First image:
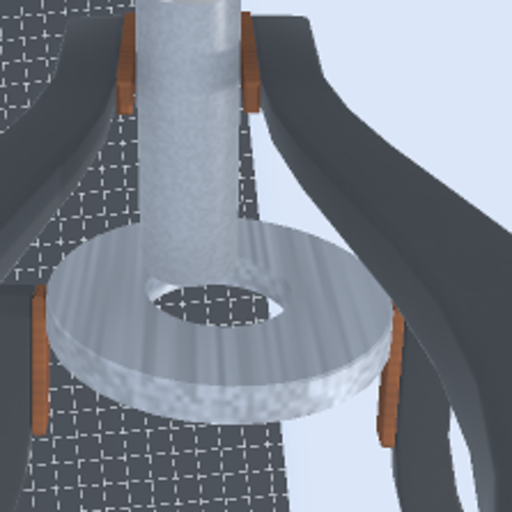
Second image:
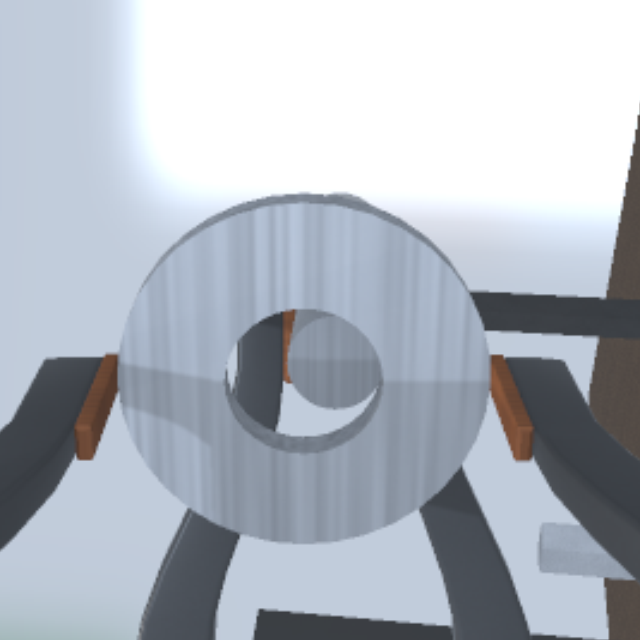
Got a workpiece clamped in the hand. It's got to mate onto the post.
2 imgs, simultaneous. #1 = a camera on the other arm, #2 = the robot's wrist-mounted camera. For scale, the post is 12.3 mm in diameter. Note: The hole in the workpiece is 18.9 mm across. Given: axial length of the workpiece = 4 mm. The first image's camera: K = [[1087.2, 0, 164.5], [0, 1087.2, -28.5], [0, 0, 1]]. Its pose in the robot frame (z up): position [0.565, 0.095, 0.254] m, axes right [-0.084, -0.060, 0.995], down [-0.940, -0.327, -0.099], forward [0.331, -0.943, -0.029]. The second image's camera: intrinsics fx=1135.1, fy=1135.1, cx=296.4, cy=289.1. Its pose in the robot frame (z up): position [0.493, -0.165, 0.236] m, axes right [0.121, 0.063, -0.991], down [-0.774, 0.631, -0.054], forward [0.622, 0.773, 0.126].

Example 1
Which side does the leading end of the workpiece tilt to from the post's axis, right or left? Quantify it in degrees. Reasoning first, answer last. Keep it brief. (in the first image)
Leading end at (218, 288)
10 mm back along its center line: (215, 358)
If it were straight, that would be at (218, 351)
The difference has a component of 2.6 px left
At about 7.6 px/mm, that's 2.6 / 7.6 = 0.3 mm
Its rear end leans asin(0.3 / 10) = 2° that way, so its leading end points right
Final answer: right, 2 degrees

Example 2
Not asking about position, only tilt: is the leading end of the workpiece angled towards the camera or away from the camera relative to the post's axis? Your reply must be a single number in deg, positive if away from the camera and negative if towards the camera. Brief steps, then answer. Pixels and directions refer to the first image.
Leading end at (218, 288)
10 mm back along its center line: (215, 358)
If it were straight, that would be at (218, 351)
The difference has a component of 7.2 px towards the camera
At about 5.11 px/mm, that's 7.2 / 5.11 = 1.4 mm
Its rear end leans asin(1.4 / 10) = 8° that way, so its leading end points away from the camera
Final answer: 8

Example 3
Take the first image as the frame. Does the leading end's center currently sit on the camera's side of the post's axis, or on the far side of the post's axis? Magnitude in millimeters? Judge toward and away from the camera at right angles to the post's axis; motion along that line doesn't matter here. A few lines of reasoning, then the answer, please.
The first image: leading end at (218, 288), post at (189, 257)
The second image: leading end at (303, 367), post at (335, 363)
Let g be the gap along the axis, d the offset away from the first image's camera, and s the offset to the right in the first image
s ≈ 3.8 mm
In the first image it looks 3.9 mm out along the axis: 0.82 g - 0.57 d + 0.01 s = 3.9
In the second image it looks 0.7 mm out along the axis: 0.27 g - 0.96 d + 0.04 s = 0.7
Solving: g = 5.4 mm, d = 0.9 mm
Final answer: far side, 0.9 mm

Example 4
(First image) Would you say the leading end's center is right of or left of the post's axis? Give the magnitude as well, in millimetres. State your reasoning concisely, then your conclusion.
Leading end at (218, 288), post at (189, 257)
Gap along the axis ≈ 5.3 mm
Pushed straight on, it lands at (218, 253)
Its miss has a component of 29.9 px right
Scale that way ≈ 7.86 px/mm
Offset = 29.9 / 7.86 = 3.8 mm
Final answer: right, 3.8 mm
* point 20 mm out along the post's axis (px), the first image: (189, 384)
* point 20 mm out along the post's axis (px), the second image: (333, 411)
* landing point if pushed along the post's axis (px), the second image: (305, 356)

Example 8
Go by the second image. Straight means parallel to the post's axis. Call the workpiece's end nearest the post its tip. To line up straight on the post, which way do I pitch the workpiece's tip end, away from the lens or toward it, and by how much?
Away from the lens, 8°

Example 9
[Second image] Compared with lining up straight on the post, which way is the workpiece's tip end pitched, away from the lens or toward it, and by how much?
Toward the lens, 8°
